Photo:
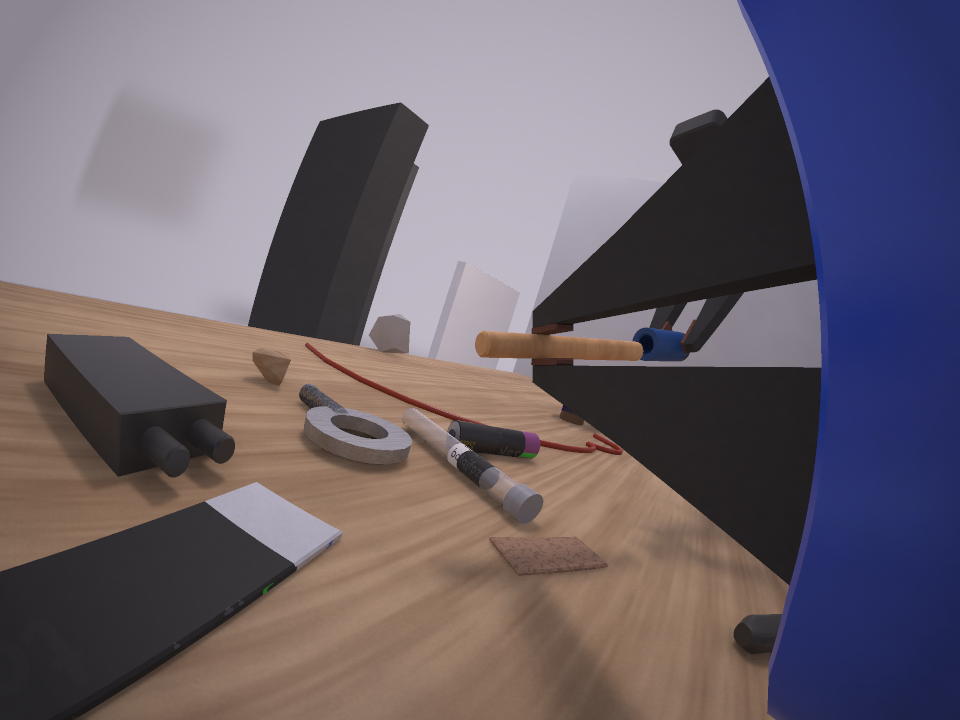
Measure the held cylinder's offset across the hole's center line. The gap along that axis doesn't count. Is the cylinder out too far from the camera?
No

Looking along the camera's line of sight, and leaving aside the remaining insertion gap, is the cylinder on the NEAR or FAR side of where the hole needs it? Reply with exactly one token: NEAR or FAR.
NEAR

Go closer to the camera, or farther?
Farther.

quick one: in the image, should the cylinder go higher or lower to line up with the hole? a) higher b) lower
a

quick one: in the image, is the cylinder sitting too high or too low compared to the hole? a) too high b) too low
b
